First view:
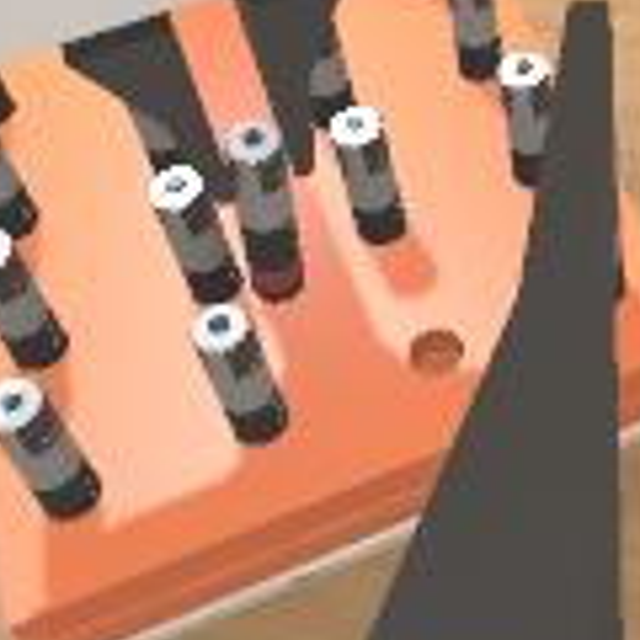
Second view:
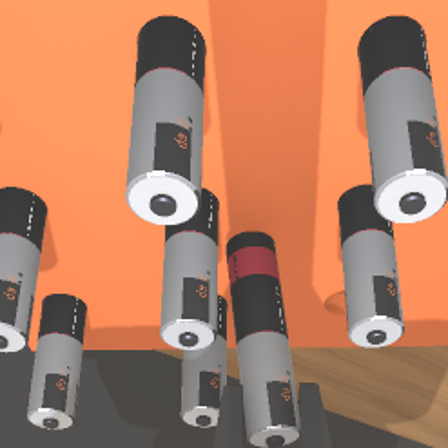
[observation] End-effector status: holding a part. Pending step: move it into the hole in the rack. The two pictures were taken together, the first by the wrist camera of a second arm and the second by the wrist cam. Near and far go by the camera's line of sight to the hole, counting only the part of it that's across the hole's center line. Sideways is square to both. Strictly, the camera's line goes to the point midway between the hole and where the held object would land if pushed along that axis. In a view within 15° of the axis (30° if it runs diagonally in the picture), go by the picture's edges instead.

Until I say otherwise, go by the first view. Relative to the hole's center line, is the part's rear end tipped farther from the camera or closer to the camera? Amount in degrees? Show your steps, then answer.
Tip at x=278, y=282
30 mm back along its center line: x=261, y=189
If it were straight, that would be at x=243, y=187
The difference has a component of 6.2 px closer to the camera
At about 4.0 px/mm, that's 6.2 / 4.0 = 1.6 mm
Its rear end leans asin(1.6 / 30) = 3° that way, so its tip points farther from the camera
=> Closer, 3°
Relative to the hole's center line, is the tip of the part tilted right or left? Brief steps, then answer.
Tip at x=278, y=282
30 mm back along its center line: x=261, y=189
If it were straight, that would be at x=243, y=187
The difference has a component of 17.0 px right
At about 5.62 px/mm, that's 17.0 / 5.62 = 3.0 mm
Its rear end leans asin(3.0 / 30) = 6° that way, so its tip points left
=> Left
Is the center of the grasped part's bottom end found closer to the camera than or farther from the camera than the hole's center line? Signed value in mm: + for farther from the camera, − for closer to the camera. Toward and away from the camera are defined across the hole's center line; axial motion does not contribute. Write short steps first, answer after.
The first view: tip at x=278, y=282, hole at x=435, y=352
The second view: tip at x=250, y=245, hole at x=346, y=303
Let g be the gap along the axis, d the offset away from the first view's camera, and s the offset to the right in the first view
s ≈ -24.9 mm
In the first view it looks 21.6 mm out along the axis: 0.57 g + 0.82 d + 0.06 s = 21.6
In the second view it looks -14.0 mm out along the axis: 0.82 g - 0.56 d + 0.12 s = -14.0
Solving: g = 3.9 mm, d = 25.4 mm
=> +25.4
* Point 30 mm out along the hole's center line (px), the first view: x=413, y=260
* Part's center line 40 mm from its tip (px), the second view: x=272, y=418
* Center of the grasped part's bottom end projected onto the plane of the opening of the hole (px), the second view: x=249, y=231
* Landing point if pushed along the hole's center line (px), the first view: x=282, y=293
